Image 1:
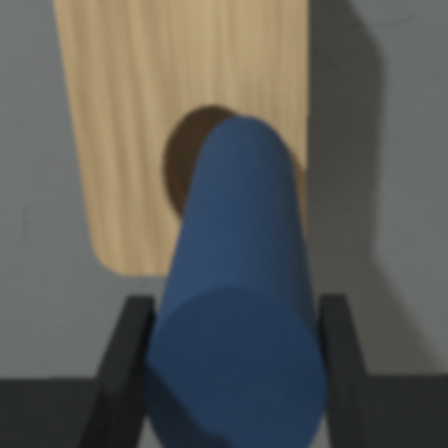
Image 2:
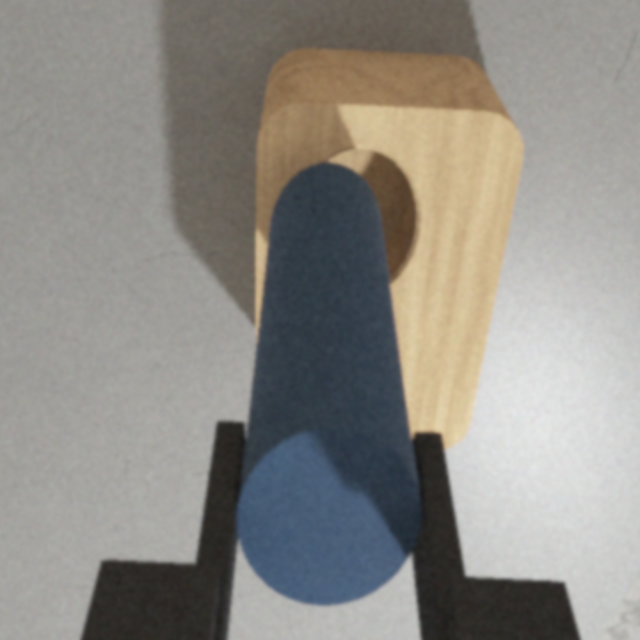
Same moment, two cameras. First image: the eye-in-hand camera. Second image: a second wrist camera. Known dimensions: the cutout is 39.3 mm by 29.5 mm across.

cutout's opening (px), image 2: (357, 226)
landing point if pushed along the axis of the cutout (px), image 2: (325, 226)

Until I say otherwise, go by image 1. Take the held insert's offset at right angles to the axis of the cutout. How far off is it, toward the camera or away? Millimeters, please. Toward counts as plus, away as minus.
+1 mm

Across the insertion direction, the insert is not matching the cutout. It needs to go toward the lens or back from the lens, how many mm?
Back from the lens, 1 mm.
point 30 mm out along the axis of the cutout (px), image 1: (210, 217)
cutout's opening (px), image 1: (216, 178)
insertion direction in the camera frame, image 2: [0.01, -0.59, 0.81]
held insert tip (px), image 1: (245, 183)
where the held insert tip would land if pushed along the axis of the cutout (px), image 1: (245, 177)
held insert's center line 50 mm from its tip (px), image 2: (326, 347)
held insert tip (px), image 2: (325, 235)
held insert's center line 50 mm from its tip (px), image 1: (241, 260)

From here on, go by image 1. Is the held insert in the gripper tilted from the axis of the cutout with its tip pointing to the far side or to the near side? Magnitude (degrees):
0.0°
